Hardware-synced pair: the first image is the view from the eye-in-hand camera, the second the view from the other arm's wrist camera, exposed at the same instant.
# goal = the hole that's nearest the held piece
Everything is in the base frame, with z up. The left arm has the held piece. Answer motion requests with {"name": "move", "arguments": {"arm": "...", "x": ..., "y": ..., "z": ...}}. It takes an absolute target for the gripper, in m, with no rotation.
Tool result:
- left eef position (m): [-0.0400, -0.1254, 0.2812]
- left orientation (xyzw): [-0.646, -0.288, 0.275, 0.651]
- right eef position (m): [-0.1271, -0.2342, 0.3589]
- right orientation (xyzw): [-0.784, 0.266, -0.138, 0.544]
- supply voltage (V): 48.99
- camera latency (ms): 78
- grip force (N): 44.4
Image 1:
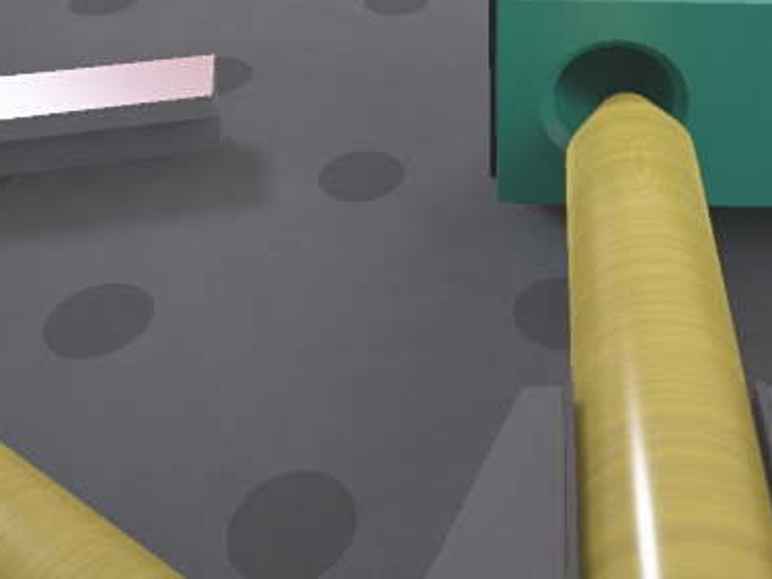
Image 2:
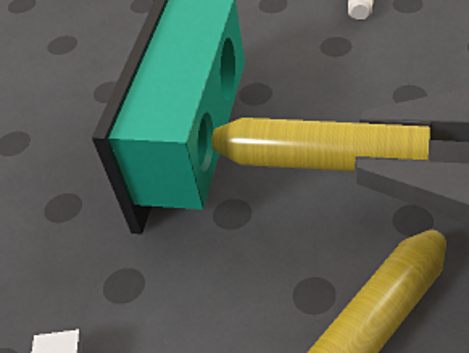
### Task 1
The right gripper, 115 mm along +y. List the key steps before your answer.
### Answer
Now at [-0.1271, -0.2342, 0.3589]
Move by [0.0000, 0.1150, 0.0000]
x: -0.1271 + 0.0000 = -0.1271
y: -0.2342 + 0.1150 = -0.1192
z: 0.3589 + 0.0000 = 0.3589
Answer: {"name": "move", "arguments": {"arm": "right", "x": -0.1271, "y": -0.1192, "z": 0.3589}}
